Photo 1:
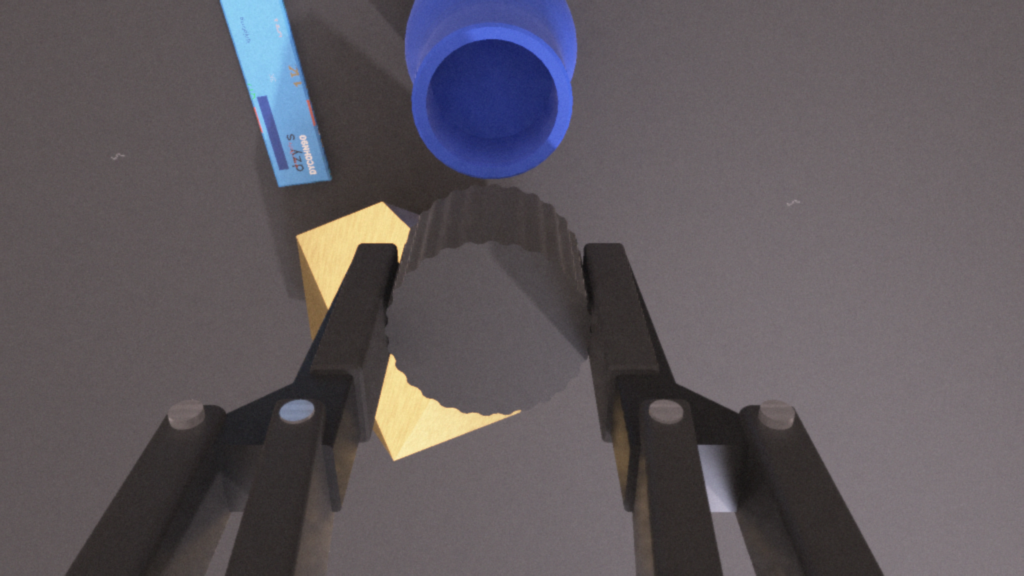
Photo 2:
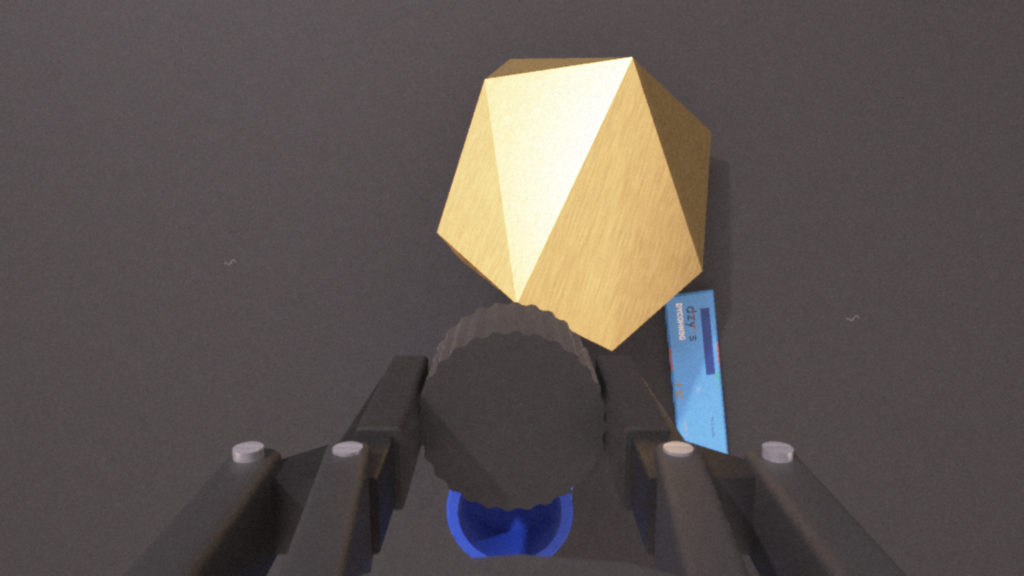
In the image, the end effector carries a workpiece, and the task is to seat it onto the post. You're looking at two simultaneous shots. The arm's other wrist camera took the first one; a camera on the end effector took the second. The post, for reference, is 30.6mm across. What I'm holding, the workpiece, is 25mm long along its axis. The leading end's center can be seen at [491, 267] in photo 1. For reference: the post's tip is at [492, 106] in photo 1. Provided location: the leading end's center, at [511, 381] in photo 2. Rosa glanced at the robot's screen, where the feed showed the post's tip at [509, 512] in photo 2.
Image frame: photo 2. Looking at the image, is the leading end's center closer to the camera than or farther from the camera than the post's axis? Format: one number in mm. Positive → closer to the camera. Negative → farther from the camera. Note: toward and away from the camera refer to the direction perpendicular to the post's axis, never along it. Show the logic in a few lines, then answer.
Photo 2: leading end at [511, 381], post at [509, 512]
Photo 1: leading end at [491, 267], post at [492, 106]
Let g be the gap along the axis, d the offset away from photo 2's camera, and s the offset to the right in photo 2
s ≈ -1.6 mm
In photo 2 it looks -28.7 mm out along the axis: 0.43 g + 0.9 d + 0.01 s = -28.7
In photo 1 it looks 32.8 mm out along the axis: 0.32 g - 0.94 d - 0.07 s = 32.8
Solving: g = 3.5 mm, d = -33.6 mm
Answer: 33.6
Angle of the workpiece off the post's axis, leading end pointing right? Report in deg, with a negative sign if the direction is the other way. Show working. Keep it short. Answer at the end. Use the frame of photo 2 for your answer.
Leading end at [511, 381]
20 mm back along its center line: [511, 413]
If it were straight, that would be at [509, 409]
The difference has a component of 2.9 px right
At about 4.92 px/mm, that's 2.9 / 4.92 = 0.6 mm
Its rear end leans asin(0.6 / 20) = 2° that way, so its leading end points left
Answer: -2
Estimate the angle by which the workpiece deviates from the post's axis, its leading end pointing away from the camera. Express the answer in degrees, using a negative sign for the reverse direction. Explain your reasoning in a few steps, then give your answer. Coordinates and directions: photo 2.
If it were straight, the workpiece would be seen about 16° from end-on
It's seen about 19° from end-on
Its rear end leans 19 - 16 = 3° farther from the camera, so its leading end points closer to the camera
Answer: -3
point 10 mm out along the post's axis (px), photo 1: [492, 124]
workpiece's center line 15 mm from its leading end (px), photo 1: [490, 304]
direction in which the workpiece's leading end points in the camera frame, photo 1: [0.00, -0.49, 0.87]
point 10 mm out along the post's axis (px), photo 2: [508, 532]
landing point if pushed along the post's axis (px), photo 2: [511, 377]
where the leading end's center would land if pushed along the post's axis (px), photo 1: [491, 259]
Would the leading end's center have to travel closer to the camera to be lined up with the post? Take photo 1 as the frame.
yes
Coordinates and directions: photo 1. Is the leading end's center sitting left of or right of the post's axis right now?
left
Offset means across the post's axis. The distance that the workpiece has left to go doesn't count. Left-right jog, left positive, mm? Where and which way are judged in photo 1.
-0.6 mm
